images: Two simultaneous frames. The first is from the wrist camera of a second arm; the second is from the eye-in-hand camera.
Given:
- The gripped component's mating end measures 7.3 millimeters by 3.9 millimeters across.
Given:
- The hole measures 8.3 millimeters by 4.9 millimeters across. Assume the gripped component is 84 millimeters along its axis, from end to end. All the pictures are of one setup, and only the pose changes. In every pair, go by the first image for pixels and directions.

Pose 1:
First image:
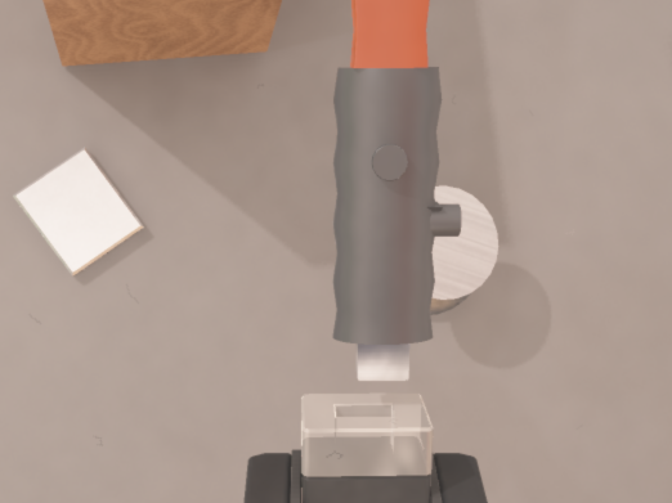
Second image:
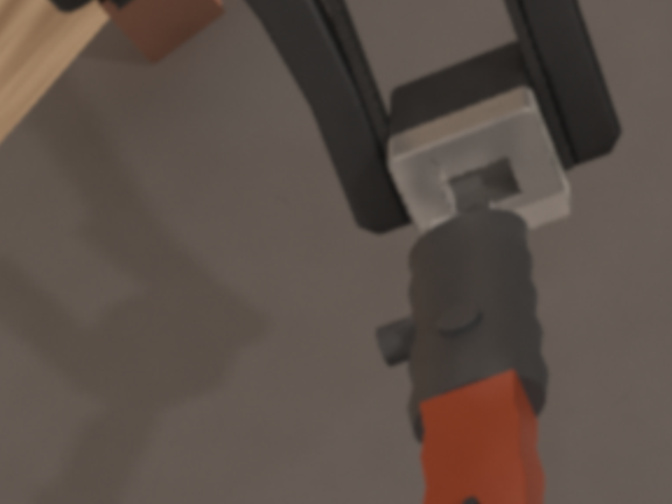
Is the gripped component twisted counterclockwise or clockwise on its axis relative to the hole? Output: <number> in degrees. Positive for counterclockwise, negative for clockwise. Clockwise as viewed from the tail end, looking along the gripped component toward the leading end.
0
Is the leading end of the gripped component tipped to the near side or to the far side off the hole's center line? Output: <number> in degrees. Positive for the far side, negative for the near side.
0
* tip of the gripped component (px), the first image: (381, 376)
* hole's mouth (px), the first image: (364, 410)
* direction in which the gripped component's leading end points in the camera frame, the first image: [0.00, 0.95, 0.32]

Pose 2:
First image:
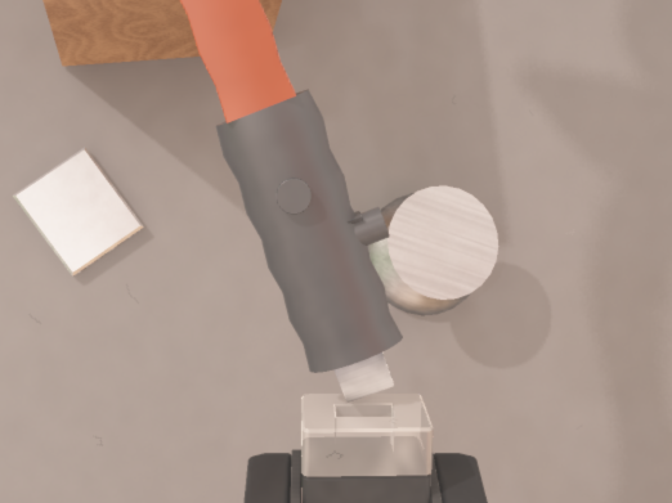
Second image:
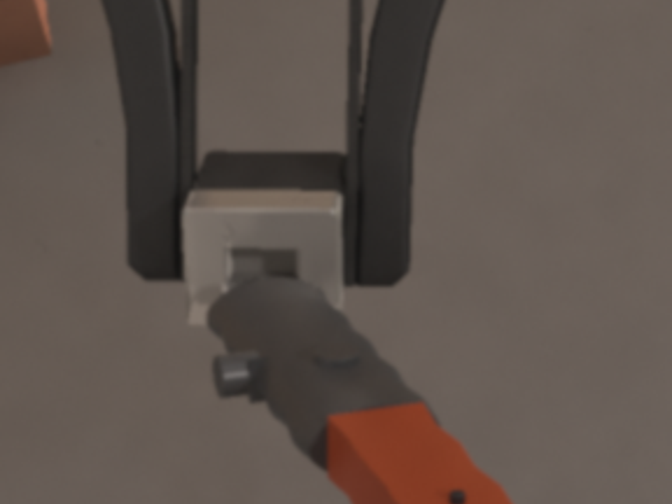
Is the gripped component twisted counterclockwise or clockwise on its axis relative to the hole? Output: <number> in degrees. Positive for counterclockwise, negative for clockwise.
0
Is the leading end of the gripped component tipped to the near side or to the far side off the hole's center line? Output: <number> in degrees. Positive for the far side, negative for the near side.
2
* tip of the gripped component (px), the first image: (369, 389)
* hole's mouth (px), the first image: (364, 410)
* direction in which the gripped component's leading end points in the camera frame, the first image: [0.35, 0.88, 0.32]

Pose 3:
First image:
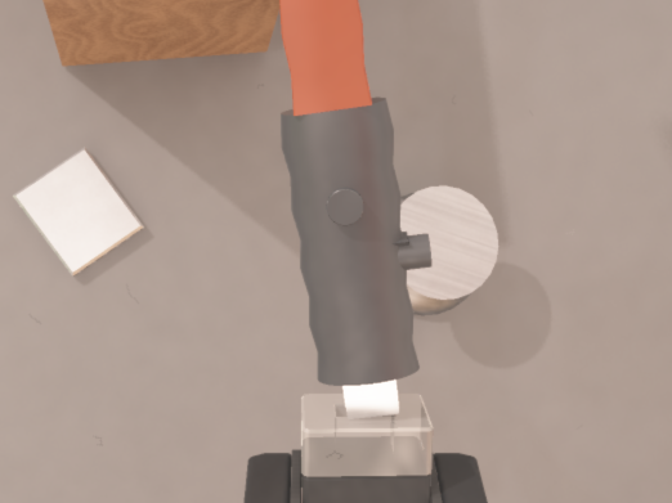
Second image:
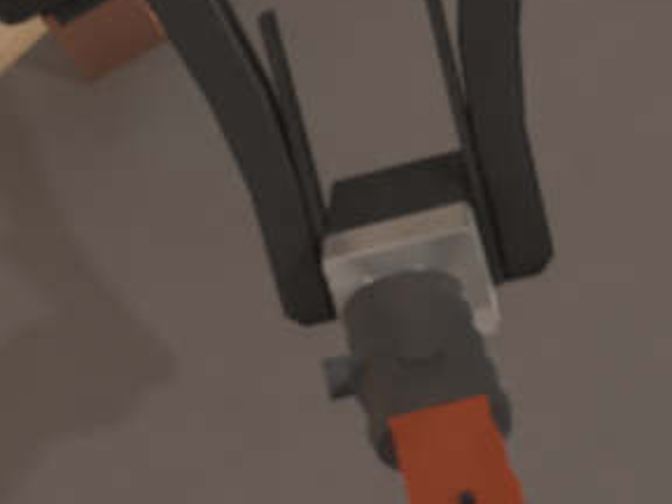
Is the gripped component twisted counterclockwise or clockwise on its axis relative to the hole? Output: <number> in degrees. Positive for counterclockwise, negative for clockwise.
-3
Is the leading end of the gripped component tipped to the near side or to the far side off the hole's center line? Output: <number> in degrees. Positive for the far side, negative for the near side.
6
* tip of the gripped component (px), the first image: (373, 410)
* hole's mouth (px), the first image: (364, 410)
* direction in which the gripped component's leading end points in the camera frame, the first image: [0.14, 0.90, 0.40]

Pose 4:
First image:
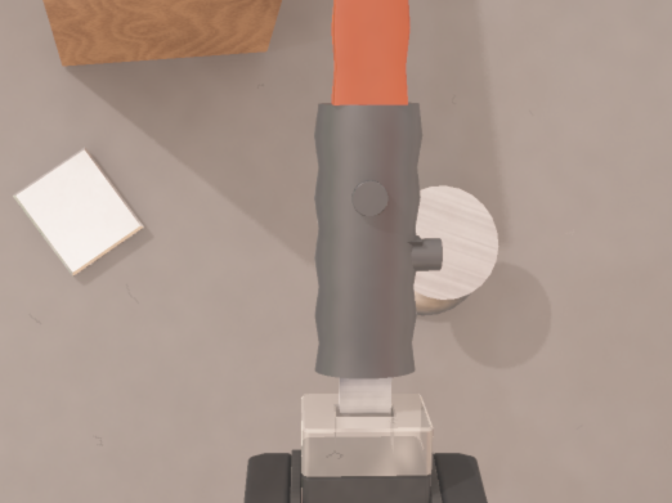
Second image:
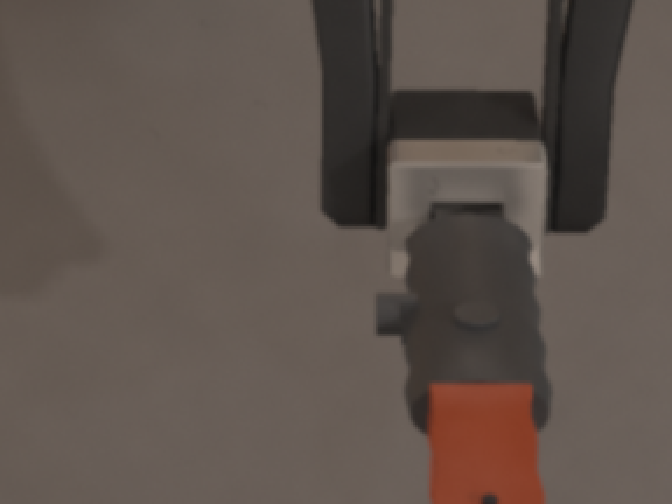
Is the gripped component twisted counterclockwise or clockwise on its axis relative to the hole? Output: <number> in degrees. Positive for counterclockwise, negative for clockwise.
0
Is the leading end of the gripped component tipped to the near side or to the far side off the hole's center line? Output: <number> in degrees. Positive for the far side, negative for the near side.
0
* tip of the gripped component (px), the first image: (364, 409)
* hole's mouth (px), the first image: (364, 410)
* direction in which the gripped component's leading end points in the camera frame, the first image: [0.00, 0.95, 0.32]
